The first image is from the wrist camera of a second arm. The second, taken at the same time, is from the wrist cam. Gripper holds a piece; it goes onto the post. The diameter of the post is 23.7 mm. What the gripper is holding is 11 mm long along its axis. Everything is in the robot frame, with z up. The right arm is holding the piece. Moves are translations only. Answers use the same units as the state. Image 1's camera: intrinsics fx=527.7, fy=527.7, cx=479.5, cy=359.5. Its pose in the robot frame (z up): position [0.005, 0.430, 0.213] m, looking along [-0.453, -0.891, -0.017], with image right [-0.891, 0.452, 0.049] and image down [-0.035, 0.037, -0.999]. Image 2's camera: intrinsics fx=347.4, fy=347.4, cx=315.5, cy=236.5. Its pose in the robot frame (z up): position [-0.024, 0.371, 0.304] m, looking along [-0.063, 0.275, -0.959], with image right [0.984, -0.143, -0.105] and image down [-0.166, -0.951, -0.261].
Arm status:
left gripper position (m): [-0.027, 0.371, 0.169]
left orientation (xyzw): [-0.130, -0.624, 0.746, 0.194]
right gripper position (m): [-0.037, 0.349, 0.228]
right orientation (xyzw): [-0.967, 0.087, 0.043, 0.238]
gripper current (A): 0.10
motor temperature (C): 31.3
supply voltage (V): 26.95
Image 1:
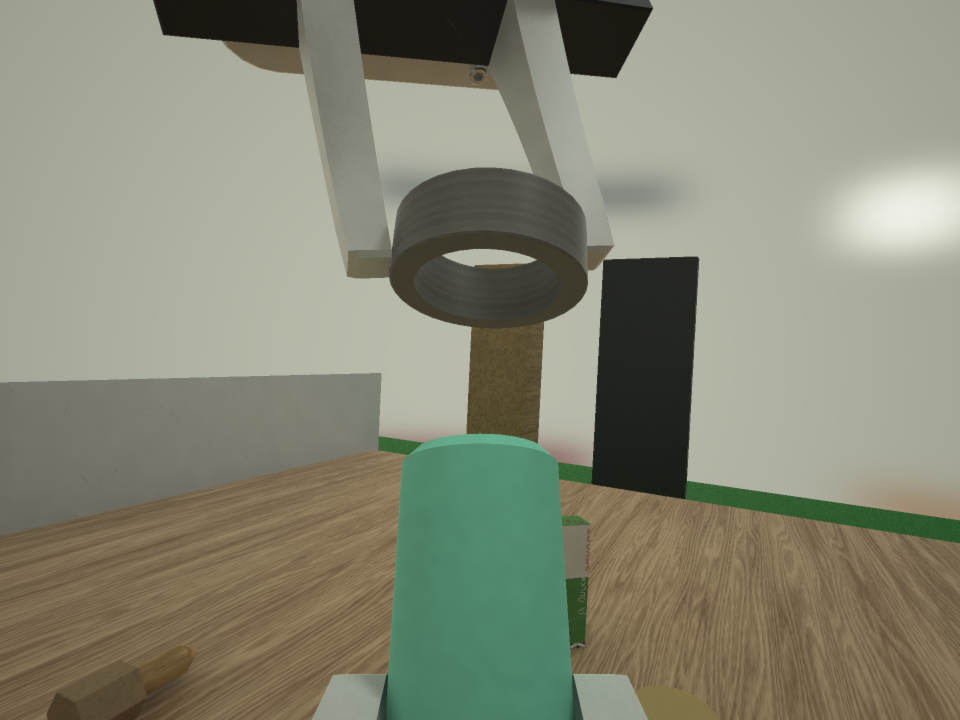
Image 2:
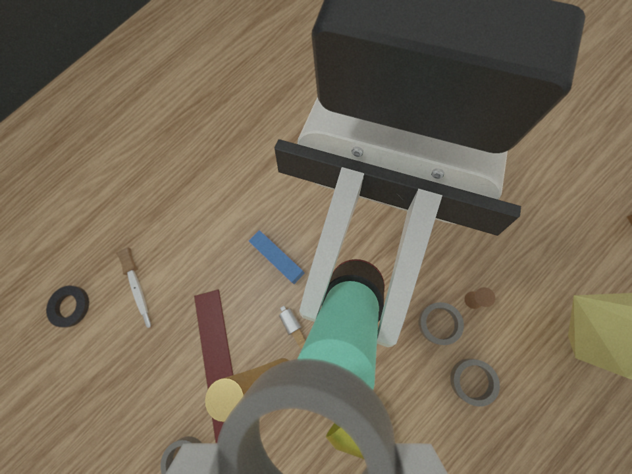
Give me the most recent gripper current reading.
0.10 A

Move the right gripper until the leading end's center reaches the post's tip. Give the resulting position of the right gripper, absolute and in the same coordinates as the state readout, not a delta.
[-0.034, 0.356, 0.202]

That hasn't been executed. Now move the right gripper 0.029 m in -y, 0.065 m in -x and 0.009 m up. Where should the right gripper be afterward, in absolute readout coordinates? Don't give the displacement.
[-0.102, 0.320, 0.237]
